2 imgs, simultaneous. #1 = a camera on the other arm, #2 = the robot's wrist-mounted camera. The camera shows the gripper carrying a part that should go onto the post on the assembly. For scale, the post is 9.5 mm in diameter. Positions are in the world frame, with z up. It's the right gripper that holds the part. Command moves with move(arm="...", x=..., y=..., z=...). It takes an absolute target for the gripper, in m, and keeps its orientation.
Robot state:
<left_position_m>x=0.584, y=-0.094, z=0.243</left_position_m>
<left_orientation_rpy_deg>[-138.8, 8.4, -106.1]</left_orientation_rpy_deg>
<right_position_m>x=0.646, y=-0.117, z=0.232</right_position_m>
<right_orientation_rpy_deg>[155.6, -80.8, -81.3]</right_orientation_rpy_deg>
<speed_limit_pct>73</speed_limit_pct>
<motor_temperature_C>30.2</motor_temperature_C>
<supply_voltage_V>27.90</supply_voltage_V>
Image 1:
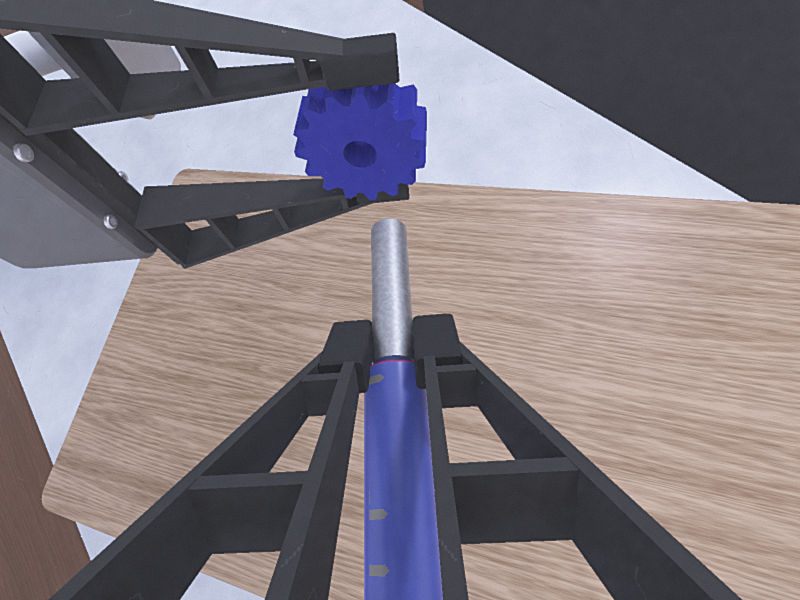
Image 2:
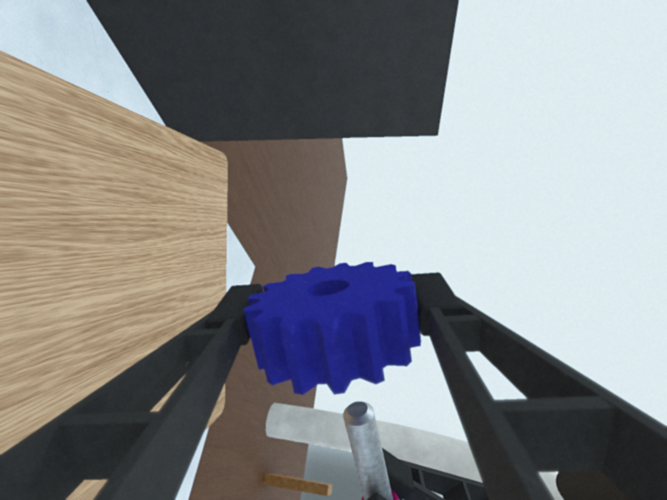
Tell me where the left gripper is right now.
x=0.584, y=-0.094, z=0.243
